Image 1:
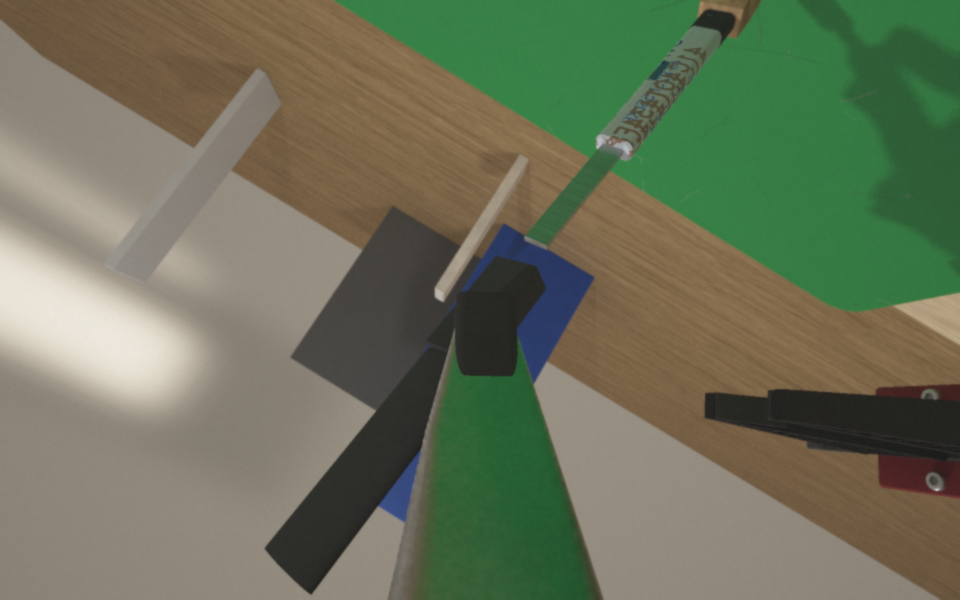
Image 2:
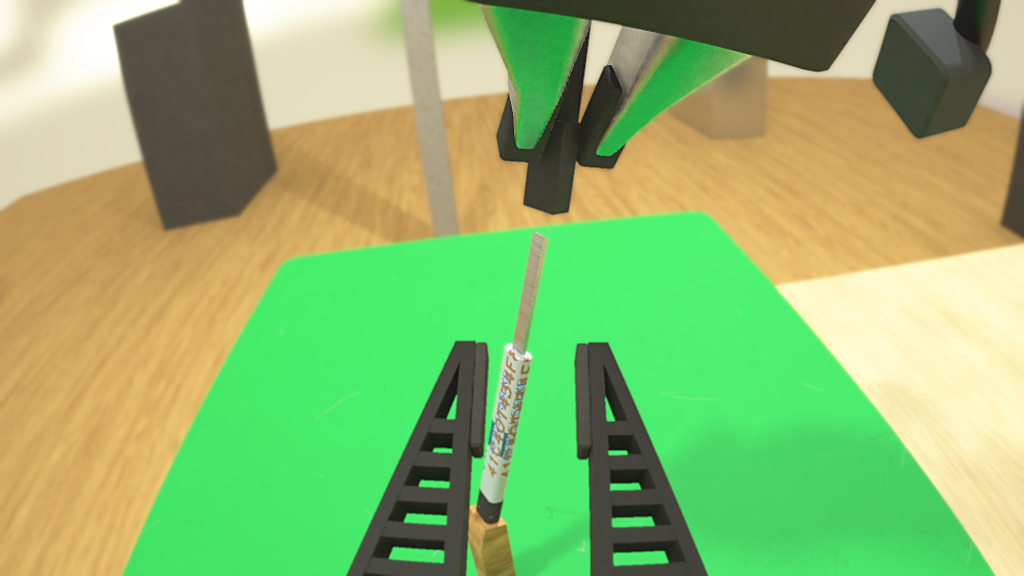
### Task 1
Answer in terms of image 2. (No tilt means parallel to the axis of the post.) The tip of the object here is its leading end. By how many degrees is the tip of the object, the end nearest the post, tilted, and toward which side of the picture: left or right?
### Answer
3.1° to the right

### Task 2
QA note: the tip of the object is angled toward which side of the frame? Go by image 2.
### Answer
Right

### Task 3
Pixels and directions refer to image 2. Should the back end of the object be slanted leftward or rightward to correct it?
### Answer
It should be slanted rightward.

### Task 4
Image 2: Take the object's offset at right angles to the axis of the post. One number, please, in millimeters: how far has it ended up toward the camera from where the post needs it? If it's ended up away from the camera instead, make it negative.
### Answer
+1.5 mm

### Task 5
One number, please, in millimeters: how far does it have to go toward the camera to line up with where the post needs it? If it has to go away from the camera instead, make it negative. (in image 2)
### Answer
-1.5 mm
